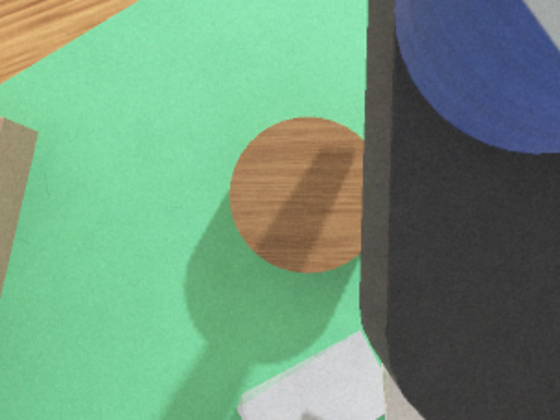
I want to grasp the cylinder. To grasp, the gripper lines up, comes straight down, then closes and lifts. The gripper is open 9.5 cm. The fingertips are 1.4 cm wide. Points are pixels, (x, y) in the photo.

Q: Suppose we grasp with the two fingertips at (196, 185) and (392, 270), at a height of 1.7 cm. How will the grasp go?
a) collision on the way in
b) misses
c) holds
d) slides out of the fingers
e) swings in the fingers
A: c
